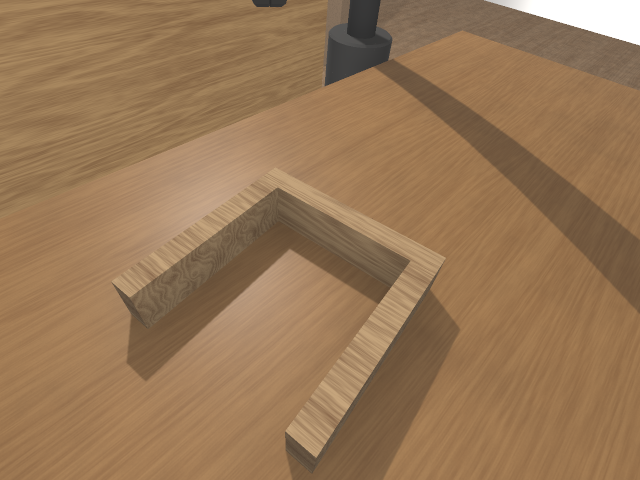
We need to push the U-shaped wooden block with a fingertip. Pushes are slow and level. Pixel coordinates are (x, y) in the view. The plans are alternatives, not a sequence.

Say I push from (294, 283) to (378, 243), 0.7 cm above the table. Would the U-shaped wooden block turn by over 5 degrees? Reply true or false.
false

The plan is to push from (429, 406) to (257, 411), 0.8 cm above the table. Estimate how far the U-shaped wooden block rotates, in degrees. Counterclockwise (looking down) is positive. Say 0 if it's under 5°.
-25

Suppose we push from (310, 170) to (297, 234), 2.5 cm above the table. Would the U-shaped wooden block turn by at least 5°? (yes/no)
yes

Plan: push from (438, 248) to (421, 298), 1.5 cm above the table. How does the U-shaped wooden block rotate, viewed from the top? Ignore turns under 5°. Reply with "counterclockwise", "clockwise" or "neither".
clockwise

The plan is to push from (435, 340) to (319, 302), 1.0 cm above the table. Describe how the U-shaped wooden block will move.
It slides, and turns clockwise by about 10° (seen from above).
